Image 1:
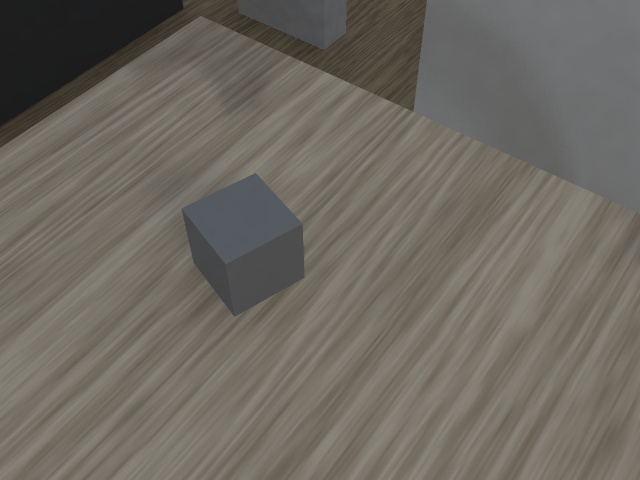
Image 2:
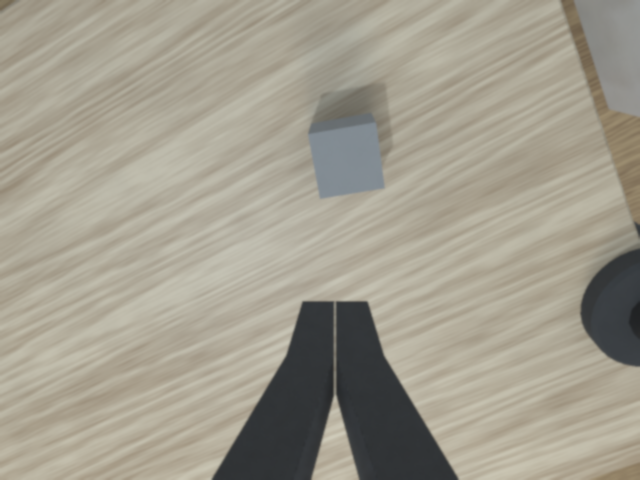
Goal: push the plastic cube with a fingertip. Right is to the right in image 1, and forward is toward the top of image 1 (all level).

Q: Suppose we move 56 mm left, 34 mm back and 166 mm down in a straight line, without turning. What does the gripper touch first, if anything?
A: Nothing
